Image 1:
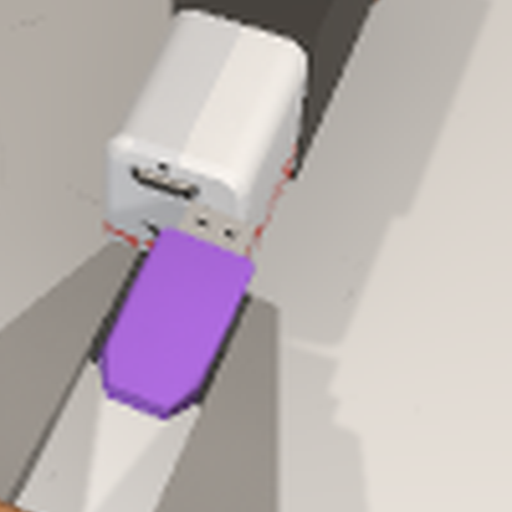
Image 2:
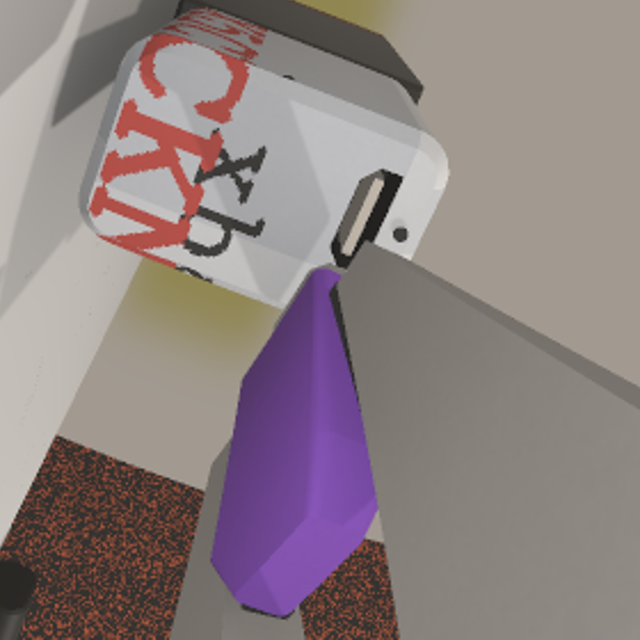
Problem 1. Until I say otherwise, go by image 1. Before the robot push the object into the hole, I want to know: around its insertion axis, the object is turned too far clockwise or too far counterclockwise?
Too far clockwise
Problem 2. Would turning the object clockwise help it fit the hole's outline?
No.
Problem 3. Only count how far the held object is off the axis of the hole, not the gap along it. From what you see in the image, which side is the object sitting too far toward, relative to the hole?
The right
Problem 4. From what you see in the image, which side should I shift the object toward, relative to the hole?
The left
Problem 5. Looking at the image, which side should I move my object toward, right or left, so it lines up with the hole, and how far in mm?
Left, 13.5 mm
